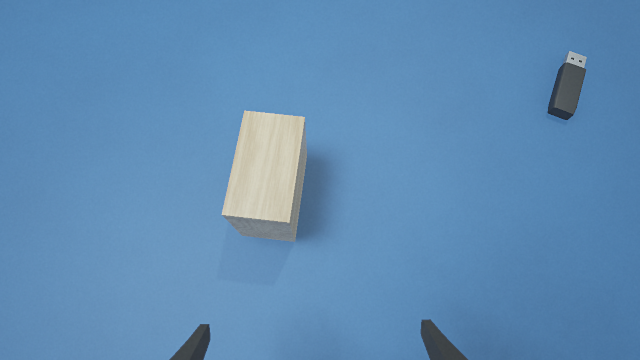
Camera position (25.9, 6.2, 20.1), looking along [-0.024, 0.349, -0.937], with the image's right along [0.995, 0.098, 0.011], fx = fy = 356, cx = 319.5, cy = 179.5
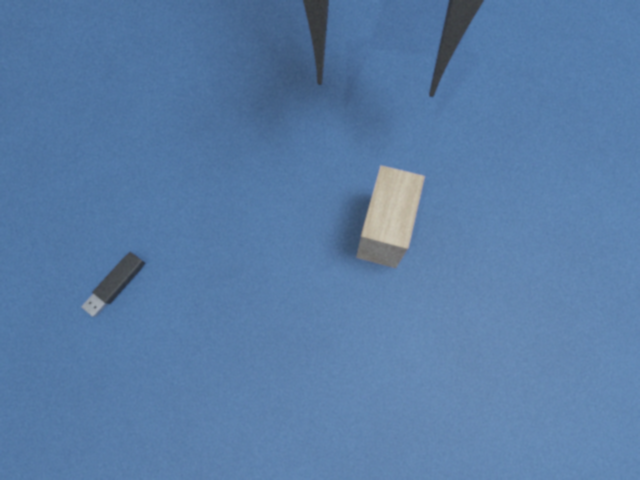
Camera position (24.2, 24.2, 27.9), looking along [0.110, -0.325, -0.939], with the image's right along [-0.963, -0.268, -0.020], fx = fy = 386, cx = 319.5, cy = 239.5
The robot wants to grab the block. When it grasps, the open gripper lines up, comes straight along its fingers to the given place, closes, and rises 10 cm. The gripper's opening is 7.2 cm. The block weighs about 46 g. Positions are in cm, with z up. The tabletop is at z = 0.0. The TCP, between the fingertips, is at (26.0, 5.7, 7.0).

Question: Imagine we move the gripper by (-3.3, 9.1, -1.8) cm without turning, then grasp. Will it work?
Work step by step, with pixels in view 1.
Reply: Open fingertips: (190, 116) and (341, 114)
Their height above the table: 5.1 cm
Way in: clear.
Between the pads: nothing. They close 0.4 cm short of it.
Answer: No.
